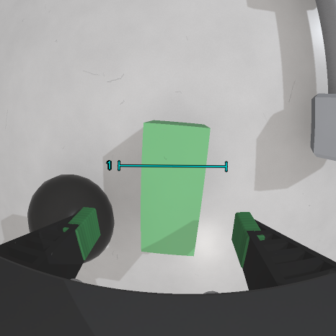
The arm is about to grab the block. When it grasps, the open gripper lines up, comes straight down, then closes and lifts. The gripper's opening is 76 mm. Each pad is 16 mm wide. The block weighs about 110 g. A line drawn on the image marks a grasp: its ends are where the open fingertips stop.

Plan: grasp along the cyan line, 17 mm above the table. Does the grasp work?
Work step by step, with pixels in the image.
Open fingertips: (119, 165) and (226, 166)
Way in: clear.
The fingers overlap it by 21 mm from their tips.
Width at the pads: 38 mm
Once gripped, the pads press on it head-on.
Weight: about 110 g
Center of mass: (172, 187), 15 mm horizontally from the middle of where it's gripped
The pads can hold that.
Answer: Yes
